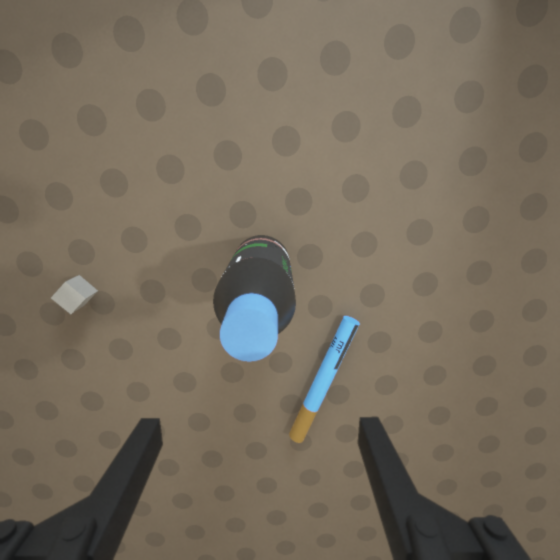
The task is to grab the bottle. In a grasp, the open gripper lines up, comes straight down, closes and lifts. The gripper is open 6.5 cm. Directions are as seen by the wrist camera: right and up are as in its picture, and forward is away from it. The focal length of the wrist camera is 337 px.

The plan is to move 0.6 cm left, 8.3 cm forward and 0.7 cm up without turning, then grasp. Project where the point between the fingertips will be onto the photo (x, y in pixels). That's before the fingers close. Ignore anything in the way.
(258, 355)

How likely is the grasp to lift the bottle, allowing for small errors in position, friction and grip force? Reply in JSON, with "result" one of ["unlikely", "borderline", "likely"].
{"result": "unlikely"}
